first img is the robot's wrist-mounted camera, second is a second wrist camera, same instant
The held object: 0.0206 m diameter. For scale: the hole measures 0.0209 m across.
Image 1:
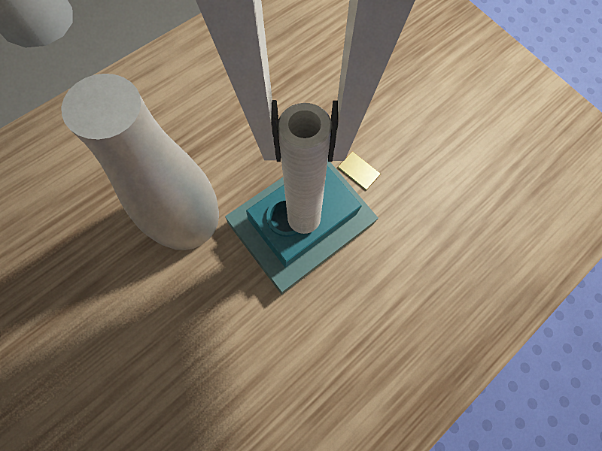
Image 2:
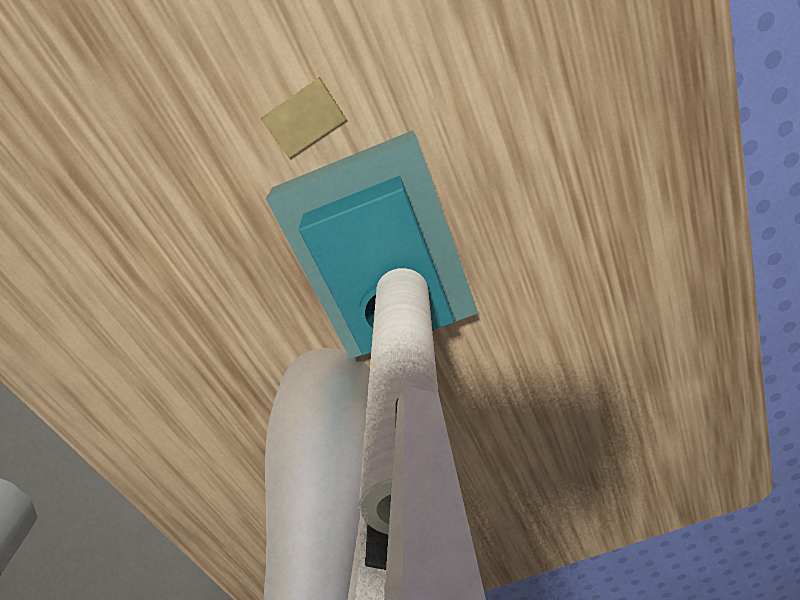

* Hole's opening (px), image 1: (286, 215)
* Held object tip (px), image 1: (304, 218)
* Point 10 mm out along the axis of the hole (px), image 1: (287, 210)
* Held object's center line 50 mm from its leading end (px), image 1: (304, 182)
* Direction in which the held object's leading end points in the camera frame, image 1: [0.01, 0.34, 0.94]
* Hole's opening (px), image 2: (390, 312)
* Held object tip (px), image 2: (402, 291)
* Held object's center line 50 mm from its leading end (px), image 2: (402, 371)
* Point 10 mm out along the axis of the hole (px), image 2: (391, 325)
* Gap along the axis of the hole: 1 mm
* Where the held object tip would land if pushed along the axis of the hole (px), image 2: (402, 290)
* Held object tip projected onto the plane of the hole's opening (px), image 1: (304, 218)
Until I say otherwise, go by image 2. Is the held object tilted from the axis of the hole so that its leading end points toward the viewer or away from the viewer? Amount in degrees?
Toward, 2°
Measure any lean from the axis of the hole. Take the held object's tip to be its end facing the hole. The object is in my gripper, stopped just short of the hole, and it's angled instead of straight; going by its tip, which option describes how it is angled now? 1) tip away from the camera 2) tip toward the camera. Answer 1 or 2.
2
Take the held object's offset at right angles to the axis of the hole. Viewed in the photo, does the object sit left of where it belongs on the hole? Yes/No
No
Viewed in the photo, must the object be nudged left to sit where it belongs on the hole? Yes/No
Yes
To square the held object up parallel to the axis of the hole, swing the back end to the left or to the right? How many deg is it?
Right, 4°
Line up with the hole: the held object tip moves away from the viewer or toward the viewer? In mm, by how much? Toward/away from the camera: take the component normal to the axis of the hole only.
Away, 10 mm
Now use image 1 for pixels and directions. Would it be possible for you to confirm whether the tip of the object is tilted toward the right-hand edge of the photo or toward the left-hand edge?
It is tilted toward the right-hand edge.
